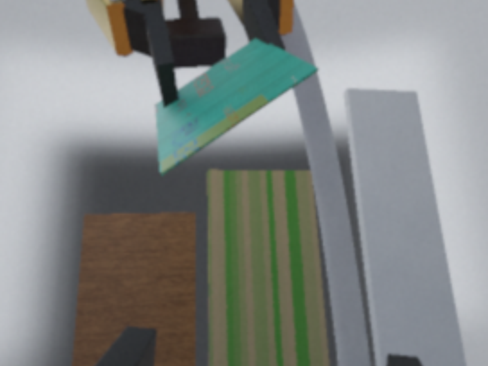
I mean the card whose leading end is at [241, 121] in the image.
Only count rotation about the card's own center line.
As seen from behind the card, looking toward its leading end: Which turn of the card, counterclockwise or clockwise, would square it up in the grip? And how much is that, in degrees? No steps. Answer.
25 degrees counterclockwise
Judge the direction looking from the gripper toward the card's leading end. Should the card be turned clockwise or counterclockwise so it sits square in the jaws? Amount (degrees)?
25 degrees counterclockwise
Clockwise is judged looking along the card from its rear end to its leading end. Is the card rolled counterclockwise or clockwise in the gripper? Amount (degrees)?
25 degrees clockwise
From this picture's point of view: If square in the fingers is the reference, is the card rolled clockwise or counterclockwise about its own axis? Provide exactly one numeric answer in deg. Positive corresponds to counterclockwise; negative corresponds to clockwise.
25
